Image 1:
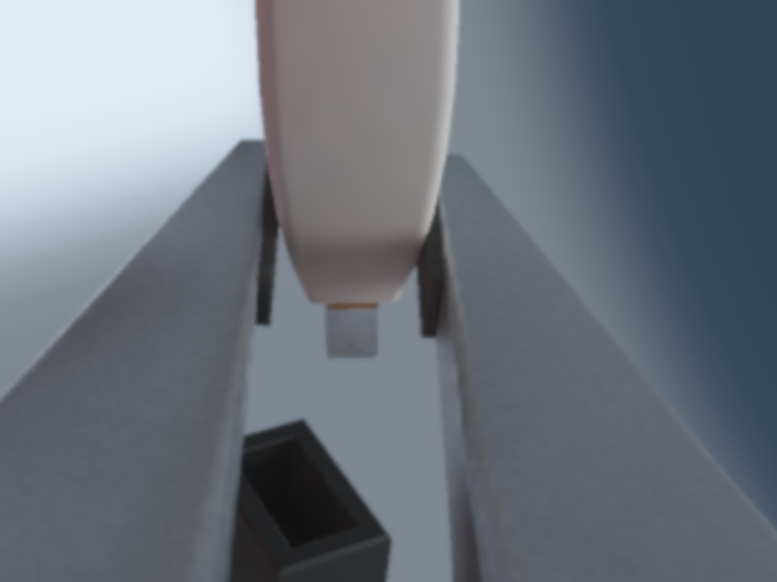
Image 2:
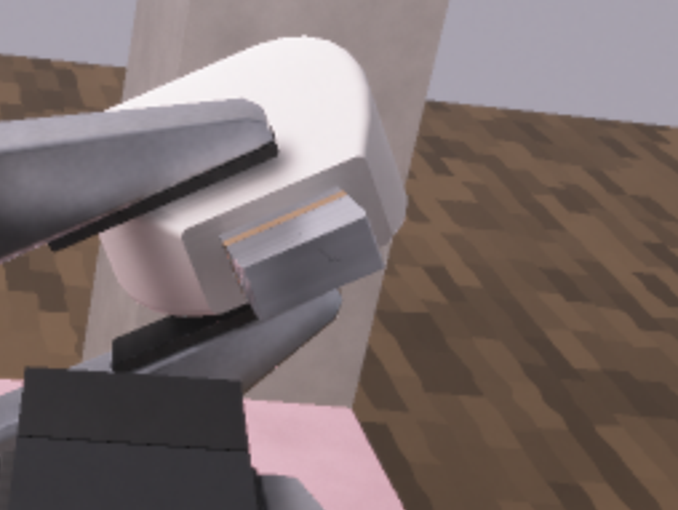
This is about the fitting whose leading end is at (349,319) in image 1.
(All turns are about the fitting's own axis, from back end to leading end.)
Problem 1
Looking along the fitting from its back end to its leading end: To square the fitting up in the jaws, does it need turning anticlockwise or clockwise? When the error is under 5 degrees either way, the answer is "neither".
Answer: neither
